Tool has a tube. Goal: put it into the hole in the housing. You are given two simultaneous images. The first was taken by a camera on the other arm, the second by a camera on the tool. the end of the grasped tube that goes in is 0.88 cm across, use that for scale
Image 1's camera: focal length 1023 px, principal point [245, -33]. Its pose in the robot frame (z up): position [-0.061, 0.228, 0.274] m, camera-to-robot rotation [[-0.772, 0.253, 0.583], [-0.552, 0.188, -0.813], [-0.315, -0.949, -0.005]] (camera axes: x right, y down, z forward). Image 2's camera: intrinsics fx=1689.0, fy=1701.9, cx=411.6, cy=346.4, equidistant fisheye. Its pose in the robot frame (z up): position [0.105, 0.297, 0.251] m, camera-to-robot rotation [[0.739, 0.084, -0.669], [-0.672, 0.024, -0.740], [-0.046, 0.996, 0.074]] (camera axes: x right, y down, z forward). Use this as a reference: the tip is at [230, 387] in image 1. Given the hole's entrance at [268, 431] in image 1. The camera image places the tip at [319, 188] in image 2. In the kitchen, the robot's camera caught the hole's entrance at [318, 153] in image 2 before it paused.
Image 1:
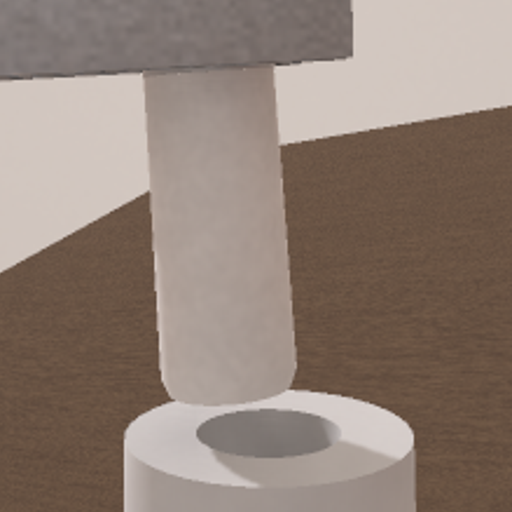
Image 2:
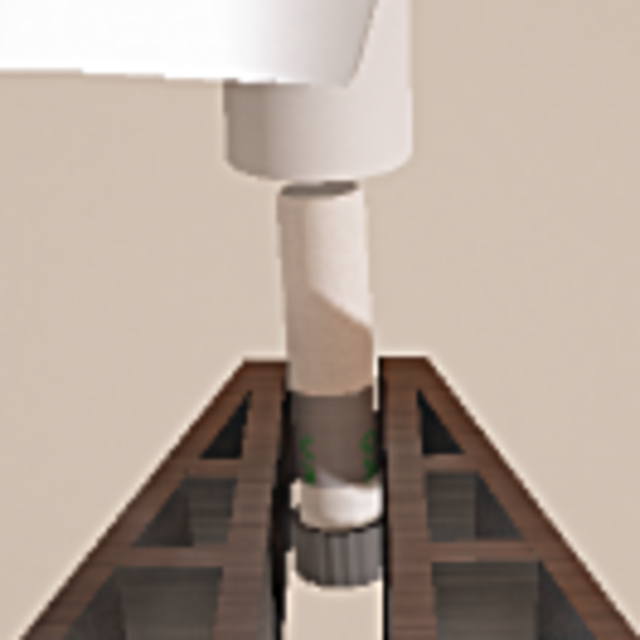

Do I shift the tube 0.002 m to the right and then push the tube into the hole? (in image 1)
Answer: No. Tilt the tube's rear end 4 deg to the right, pivoting on its tip. Then make that move, and guide it straight in.
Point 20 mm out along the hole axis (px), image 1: [266, 117]
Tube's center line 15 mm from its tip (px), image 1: [214, 151]
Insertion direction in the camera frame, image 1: [0.00, 0.99, -0.12]
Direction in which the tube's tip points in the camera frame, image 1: [0.07, 0.99, -0.14]
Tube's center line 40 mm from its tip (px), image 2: [343, 554]
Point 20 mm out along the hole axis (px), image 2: [324, 339]
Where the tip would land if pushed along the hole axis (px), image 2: [318, 161]
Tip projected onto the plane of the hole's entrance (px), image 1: [230, 433]
